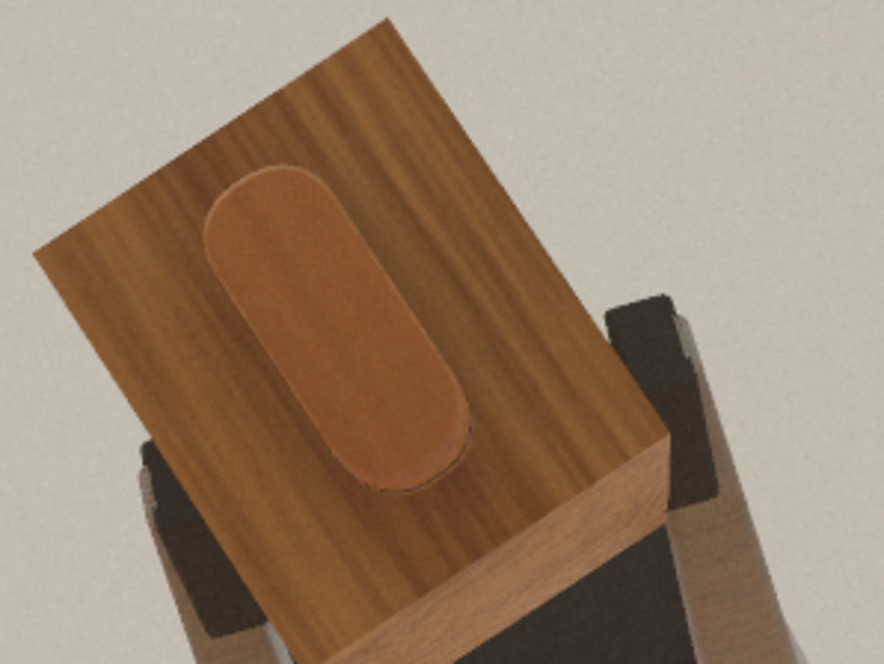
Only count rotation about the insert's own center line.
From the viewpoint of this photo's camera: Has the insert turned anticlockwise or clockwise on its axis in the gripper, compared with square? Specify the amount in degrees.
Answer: anticlockwise, 17.7°

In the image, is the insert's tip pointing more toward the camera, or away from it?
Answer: toward

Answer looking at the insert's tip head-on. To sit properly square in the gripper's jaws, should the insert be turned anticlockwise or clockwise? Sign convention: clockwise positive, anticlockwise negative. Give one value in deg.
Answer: 17.7

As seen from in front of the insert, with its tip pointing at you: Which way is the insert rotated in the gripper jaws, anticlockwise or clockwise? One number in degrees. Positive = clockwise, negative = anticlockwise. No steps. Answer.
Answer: -17.7
